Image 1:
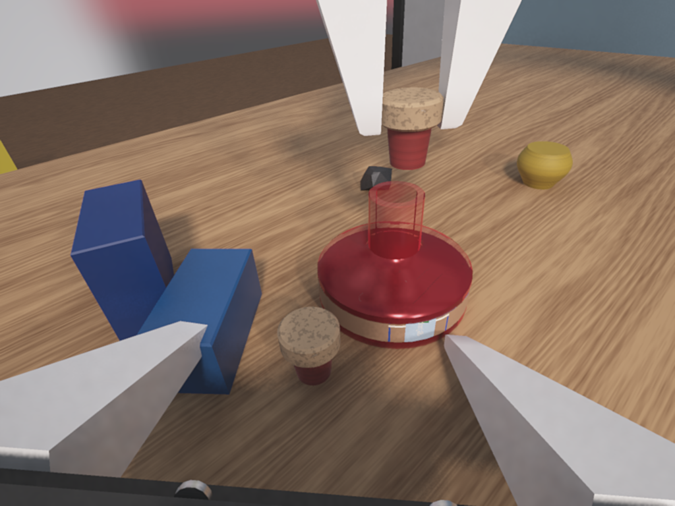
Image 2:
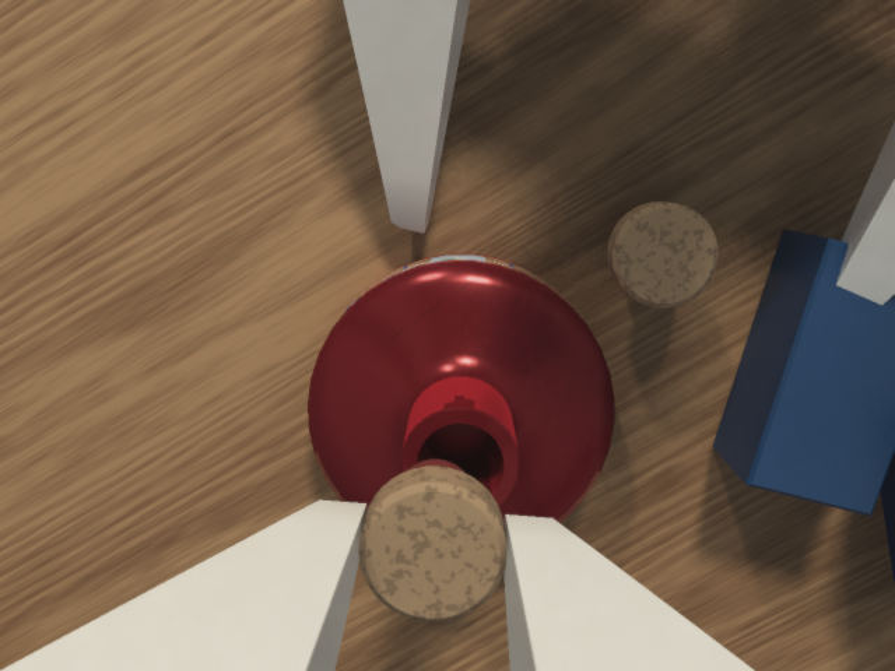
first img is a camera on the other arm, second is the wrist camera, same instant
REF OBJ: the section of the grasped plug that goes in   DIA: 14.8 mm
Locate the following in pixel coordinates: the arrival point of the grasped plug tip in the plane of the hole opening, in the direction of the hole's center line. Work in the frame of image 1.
(405,189)

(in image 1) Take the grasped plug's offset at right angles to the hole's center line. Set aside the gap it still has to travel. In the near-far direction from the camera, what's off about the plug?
It's too far from the camera.

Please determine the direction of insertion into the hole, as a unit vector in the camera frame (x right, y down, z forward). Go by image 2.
[0.02, -0.19, 0.98]

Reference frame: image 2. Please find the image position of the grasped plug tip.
(435,496)

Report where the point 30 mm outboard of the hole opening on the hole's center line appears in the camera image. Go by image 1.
(400,110)

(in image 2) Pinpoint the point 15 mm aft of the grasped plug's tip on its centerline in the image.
(433,532)

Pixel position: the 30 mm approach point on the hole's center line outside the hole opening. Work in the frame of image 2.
(459,534)

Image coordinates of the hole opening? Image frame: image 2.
(460,465)

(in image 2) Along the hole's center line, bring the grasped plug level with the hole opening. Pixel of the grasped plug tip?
(437,473)

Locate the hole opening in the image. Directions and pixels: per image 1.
(396,192)

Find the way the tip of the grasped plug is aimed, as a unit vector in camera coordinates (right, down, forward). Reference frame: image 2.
[0.00, -0.18, 0.98]

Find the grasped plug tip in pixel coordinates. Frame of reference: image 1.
(407,162)

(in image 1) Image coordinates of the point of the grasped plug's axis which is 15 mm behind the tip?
(409,120)
